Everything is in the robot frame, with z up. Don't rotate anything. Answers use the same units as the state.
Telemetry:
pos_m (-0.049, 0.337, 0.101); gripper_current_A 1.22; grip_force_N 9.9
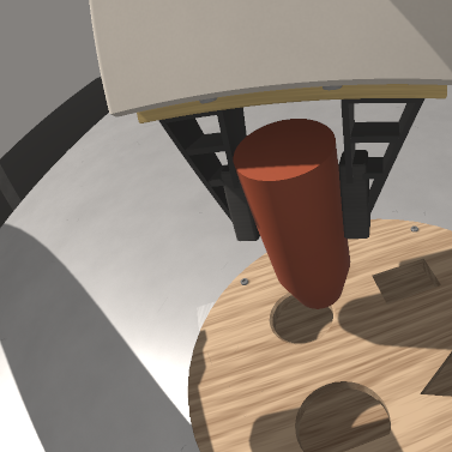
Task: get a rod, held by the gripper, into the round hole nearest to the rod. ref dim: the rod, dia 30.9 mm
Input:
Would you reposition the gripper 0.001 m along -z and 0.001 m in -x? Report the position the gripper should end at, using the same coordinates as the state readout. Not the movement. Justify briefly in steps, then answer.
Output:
Now at (-0.049, 0.337, 0.101)
Move by (-0.001, 0.000, -0.001)
x: -0.049 - 0.001 = -0.050
y: 0.337 + 0.000 = 0.337
z: 0.101 - 0.001 = 0.100
So: (-0.050, 0.337, 0.100)
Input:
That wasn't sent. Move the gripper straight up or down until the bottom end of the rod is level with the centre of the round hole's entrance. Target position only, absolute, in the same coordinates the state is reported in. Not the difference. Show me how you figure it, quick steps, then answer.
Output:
Now at (-0.049, 0.337, 0.101)
Move by (0.000, 0.000, -0.022)
x: -0.049 + 0.000 = -0.049
y: 0.337 + 0.000 = 0.337
z: 0.101 - 0.022 = 0.079
So: (-0.049, 0.337, 0.079)
